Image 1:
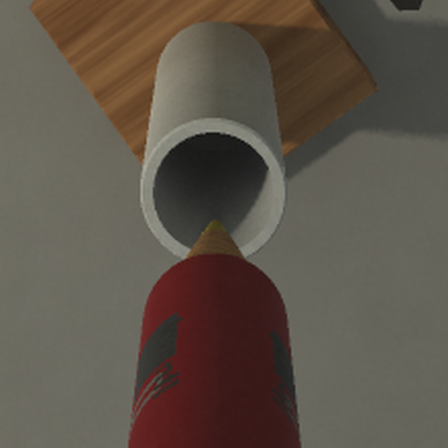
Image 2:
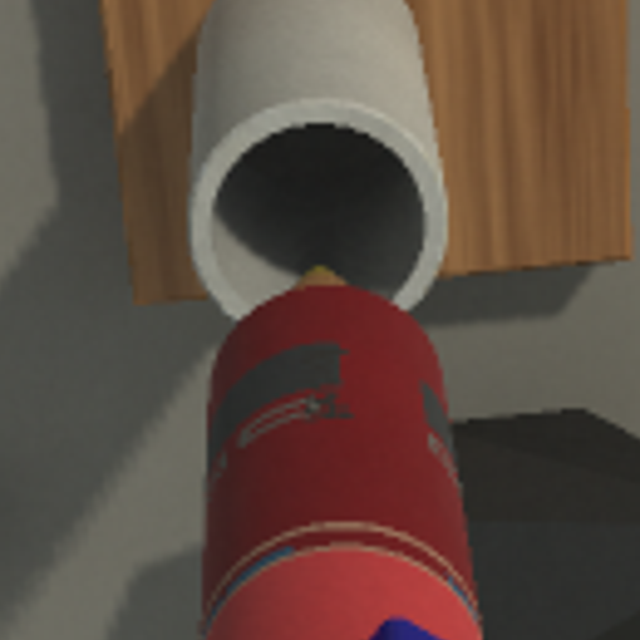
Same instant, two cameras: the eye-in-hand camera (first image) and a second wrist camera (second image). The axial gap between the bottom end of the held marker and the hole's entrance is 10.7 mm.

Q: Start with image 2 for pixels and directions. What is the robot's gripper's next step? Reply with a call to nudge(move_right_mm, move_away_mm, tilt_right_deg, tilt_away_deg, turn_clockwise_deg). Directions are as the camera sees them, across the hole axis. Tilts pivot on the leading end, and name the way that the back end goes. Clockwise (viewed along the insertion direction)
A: nudge(0.1, -0.3, 0, 0, 0)
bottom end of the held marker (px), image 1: (215, 226)
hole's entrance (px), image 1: (213, 193)
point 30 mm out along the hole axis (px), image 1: (213, 299)
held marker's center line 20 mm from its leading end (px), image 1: (215, 301)
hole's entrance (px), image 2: (317, 228)
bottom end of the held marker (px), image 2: (319, 276)
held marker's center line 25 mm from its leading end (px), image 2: (325, 394)
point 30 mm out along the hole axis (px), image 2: (325, 361)
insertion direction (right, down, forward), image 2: [0.03, -0.51, 0.86]
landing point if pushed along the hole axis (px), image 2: (316, 231)
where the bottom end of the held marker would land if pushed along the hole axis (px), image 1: (215, 192)
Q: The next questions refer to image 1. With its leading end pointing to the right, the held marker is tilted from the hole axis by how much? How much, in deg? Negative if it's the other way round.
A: 0
